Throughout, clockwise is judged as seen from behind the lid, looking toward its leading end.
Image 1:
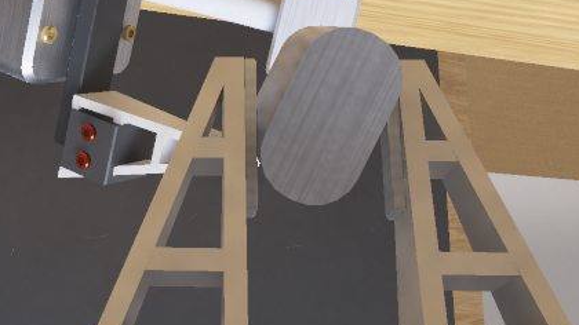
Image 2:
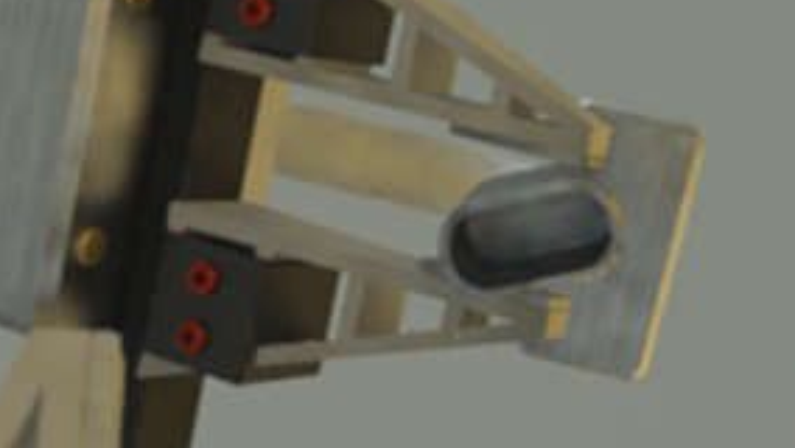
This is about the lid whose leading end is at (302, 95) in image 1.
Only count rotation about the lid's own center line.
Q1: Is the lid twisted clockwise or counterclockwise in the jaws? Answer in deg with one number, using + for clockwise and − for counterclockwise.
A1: 26
